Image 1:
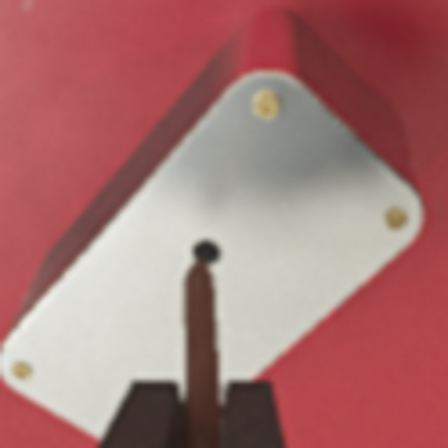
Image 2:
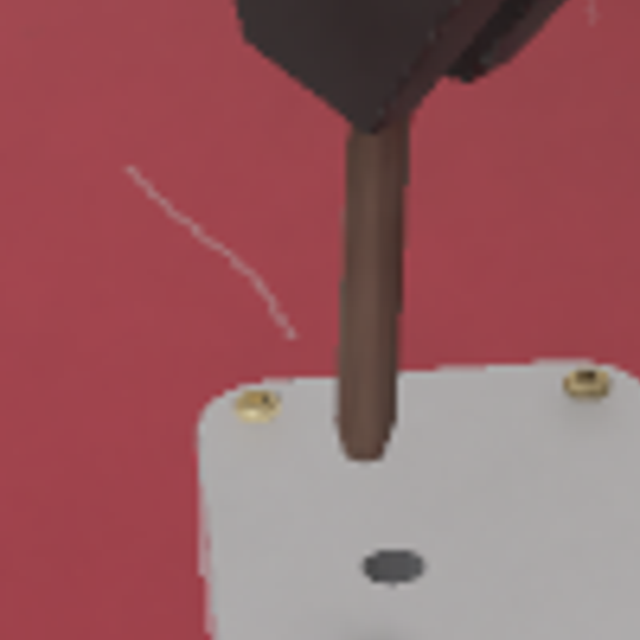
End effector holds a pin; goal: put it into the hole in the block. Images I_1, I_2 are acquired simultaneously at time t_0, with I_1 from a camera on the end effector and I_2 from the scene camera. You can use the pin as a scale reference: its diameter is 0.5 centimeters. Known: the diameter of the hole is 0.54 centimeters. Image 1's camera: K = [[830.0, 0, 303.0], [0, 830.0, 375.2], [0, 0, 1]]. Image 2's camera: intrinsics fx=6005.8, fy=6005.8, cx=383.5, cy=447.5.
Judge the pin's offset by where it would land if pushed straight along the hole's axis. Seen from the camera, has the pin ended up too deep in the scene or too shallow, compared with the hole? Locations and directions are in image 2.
Too deep
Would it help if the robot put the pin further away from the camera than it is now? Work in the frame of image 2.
No
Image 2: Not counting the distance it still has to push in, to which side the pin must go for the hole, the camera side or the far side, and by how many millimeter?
To the camera side, 2 mm.
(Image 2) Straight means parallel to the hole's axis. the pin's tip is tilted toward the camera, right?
yes
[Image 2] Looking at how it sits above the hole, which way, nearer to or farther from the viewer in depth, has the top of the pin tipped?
Away from the viewer
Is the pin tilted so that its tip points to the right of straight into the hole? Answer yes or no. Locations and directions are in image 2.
no
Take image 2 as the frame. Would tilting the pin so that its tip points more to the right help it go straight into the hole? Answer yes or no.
yes
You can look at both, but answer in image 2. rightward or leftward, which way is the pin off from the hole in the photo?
leftward
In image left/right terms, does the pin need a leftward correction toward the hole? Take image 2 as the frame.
No
